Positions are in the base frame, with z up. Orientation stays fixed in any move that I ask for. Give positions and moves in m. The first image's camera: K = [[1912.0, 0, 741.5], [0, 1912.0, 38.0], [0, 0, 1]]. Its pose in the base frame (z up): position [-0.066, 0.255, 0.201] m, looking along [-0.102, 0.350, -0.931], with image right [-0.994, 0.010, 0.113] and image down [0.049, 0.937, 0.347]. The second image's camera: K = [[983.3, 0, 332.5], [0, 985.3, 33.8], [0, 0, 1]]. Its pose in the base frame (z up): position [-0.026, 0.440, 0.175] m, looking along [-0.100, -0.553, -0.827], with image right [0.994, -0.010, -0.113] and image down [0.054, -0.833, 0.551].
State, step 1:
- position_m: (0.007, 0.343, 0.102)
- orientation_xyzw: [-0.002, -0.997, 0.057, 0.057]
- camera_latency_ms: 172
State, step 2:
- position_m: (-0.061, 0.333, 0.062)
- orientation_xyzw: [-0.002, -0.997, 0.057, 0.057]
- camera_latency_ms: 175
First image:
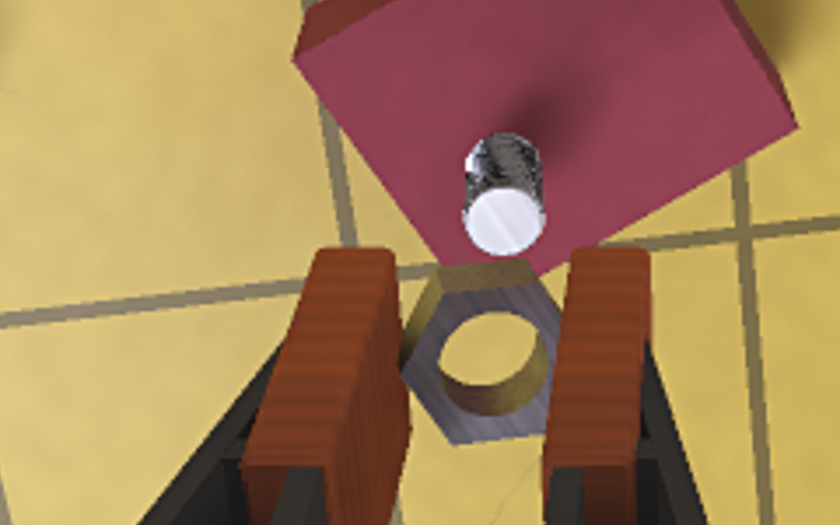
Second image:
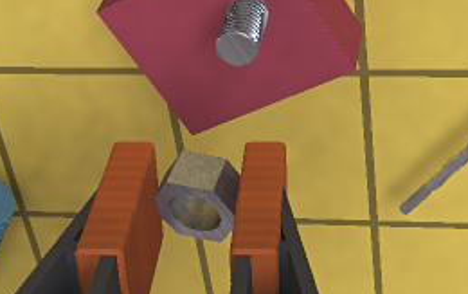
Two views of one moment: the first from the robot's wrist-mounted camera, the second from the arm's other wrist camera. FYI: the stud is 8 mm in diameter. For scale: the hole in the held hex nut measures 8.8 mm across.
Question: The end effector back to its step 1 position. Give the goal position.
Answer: (0.007, 0.343, 0.102)
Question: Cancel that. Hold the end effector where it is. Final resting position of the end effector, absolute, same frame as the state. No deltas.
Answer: (-0.061, 0.333, 0.062)
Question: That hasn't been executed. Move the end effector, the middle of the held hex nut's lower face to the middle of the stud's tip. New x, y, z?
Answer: (-0.062, 0.337, 0.032)
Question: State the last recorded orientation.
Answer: [-0.002, -0.997, 0.057, 0.057]
